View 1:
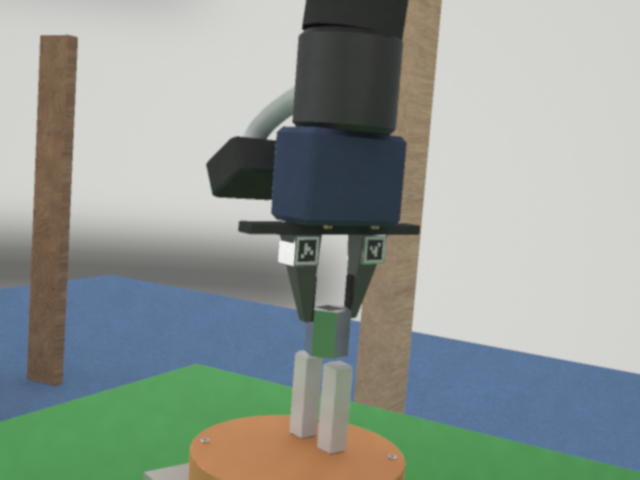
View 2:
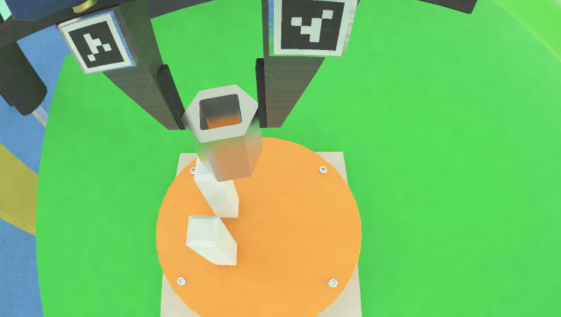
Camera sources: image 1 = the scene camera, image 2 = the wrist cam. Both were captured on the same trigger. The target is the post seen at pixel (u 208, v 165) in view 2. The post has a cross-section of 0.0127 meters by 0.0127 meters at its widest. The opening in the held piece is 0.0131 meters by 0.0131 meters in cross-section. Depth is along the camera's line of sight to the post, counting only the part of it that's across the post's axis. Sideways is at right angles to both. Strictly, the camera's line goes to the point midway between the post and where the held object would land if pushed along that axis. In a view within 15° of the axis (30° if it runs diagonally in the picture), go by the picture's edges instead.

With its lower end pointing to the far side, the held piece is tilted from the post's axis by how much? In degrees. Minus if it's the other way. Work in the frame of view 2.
0

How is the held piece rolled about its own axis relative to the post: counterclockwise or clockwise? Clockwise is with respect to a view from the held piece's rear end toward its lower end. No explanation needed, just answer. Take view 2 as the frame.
Counterclockwise

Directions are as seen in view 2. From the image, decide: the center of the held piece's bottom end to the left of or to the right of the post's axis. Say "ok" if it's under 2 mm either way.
Right

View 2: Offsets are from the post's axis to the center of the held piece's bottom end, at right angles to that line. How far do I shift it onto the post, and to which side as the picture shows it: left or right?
10.3 mm to the left
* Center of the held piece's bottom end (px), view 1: (325, 353)
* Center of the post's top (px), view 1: (338, 363)
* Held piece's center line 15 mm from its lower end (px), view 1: (327, 327)
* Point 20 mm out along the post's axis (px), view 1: (341, 329)
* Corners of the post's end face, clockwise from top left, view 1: (326, 361), (339, 360), (351, 364), (337, 366)
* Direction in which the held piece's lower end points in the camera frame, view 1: [-0.08, 0.99, 0.10]
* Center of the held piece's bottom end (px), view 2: (231, 155)
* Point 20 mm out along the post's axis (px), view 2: (196, 138)
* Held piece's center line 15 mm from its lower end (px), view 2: (225, 132)
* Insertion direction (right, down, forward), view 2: [-0.01, 0.51, 0.86]
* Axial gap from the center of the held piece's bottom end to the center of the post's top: 7.0 mm
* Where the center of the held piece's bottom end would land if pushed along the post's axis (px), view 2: (233, 163)
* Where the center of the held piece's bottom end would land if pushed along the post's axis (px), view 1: (324, 365)
